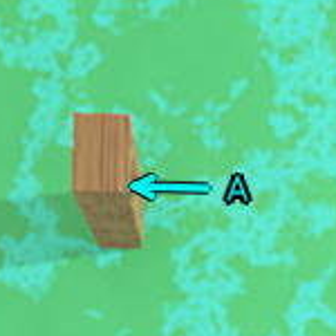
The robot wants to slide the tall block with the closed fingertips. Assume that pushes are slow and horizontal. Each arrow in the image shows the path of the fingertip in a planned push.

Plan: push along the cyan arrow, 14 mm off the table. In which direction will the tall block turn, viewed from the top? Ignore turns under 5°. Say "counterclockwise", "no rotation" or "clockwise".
counterclockwise

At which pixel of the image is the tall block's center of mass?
(112, 190)

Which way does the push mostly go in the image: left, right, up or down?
left

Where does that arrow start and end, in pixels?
From (206, 188) to (134, 186)
